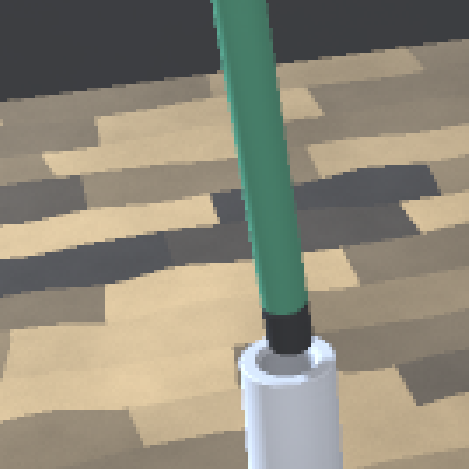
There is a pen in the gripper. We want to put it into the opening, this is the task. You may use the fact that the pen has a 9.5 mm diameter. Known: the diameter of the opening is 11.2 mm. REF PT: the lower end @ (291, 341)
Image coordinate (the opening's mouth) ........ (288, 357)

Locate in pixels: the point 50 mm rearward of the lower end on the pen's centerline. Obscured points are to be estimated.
(263, 159)
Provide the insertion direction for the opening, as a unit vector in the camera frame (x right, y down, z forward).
[0.06, 0.89, 0.45]
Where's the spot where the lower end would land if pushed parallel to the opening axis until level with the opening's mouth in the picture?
(292, 358)
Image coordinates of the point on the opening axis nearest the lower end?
(286, 341)
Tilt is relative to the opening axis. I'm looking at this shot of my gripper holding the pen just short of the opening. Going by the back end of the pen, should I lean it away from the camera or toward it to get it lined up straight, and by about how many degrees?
Away from the camera, 14°
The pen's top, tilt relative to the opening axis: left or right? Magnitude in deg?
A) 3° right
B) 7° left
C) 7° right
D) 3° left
D
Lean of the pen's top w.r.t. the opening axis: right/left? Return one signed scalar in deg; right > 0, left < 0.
-3
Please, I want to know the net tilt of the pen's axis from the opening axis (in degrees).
14°
